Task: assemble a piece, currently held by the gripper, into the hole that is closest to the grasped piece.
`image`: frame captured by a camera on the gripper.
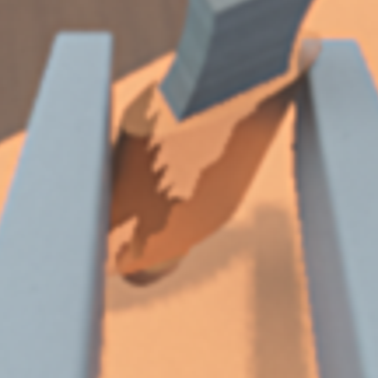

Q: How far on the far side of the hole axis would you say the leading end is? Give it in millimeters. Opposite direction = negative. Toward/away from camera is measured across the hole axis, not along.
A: -2.1
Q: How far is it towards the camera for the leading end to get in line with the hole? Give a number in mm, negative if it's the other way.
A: -2.1
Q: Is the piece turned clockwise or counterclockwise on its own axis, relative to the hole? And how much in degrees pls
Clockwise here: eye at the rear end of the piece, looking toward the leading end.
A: clockwise, 2°
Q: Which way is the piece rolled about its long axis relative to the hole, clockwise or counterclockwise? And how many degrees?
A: clockwise, 2°
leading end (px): (159, 245)
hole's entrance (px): (148, 257)
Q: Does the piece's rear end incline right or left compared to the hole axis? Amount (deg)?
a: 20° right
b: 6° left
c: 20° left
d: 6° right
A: d
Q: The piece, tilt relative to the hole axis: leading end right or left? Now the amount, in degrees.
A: left, 6°
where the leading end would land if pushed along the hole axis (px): (158, 273)
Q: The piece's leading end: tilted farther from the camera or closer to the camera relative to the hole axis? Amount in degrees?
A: 0°
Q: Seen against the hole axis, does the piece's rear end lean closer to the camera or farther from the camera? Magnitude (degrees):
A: 0°
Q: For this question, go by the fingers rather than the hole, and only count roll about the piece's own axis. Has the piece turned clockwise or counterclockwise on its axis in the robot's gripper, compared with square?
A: counterclockwise
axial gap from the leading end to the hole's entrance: 11.3 mm
